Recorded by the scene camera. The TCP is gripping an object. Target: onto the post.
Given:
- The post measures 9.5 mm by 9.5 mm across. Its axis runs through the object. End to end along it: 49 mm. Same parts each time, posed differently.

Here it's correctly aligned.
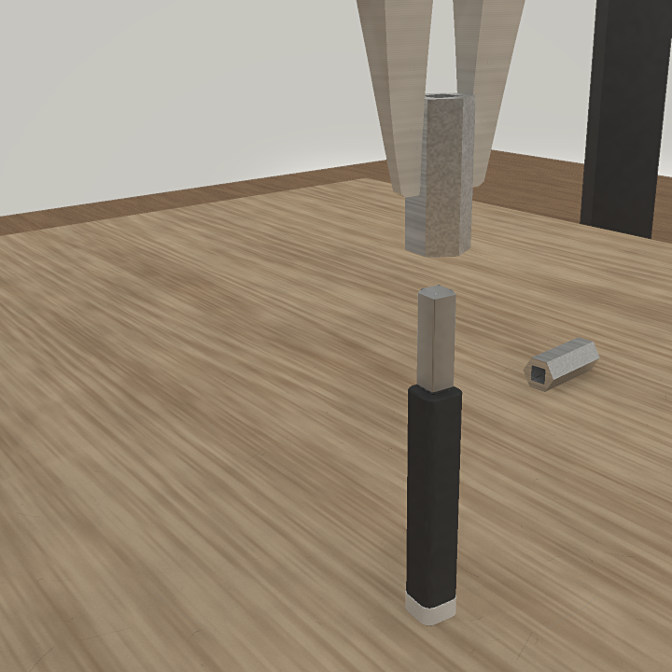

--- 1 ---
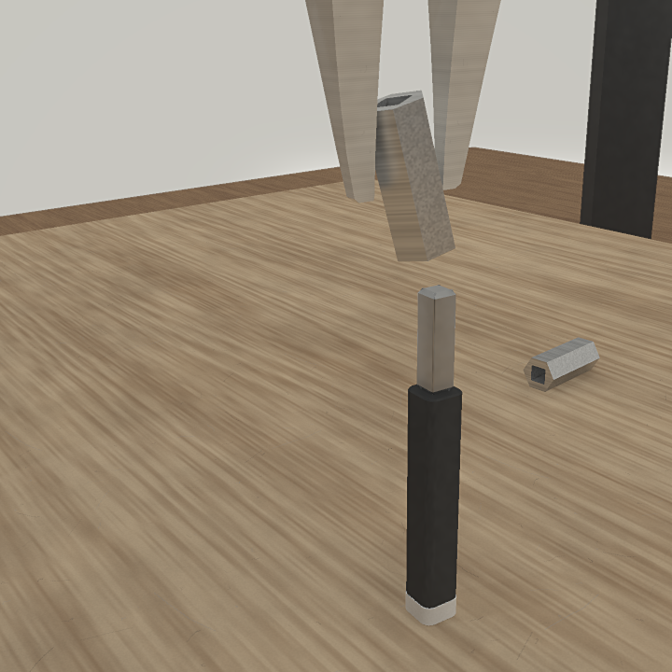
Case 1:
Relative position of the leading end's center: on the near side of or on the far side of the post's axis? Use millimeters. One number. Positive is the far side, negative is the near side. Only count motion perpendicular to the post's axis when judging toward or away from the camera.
-3.8
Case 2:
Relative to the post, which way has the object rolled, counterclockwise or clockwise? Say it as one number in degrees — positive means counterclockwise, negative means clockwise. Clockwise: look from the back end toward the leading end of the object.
+25
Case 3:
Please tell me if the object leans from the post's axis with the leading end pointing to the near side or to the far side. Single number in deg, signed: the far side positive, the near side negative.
+7
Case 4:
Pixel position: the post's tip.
x=437, y=288
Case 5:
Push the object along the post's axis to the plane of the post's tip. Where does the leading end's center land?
x=425, y=292

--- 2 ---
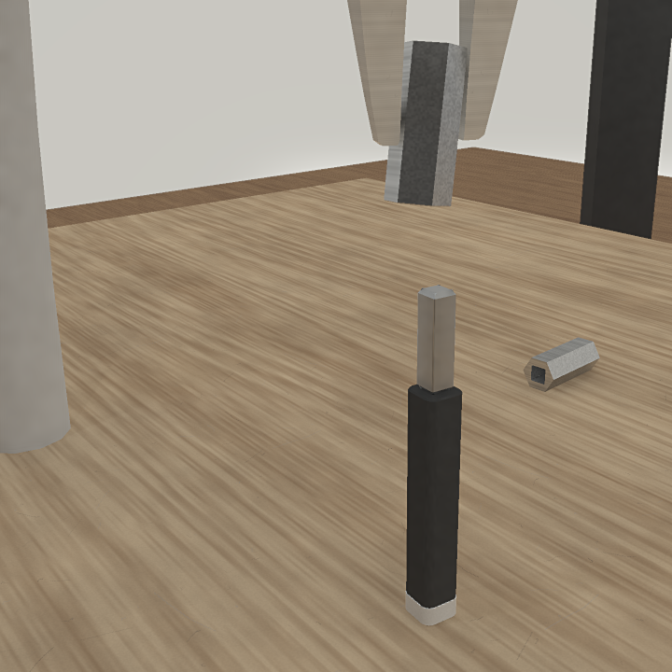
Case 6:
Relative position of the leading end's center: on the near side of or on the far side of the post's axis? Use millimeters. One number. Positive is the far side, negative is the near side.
-1.3
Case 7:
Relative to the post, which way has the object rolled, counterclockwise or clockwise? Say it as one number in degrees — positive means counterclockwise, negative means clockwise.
-12
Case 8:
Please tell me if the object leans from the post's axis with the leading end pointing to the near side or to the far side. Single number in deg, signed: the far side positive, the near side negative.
-9
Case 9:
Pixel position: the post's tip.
x=437, y=288
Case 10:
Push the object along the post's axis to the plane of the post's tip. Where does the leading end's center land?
x=416, y=289
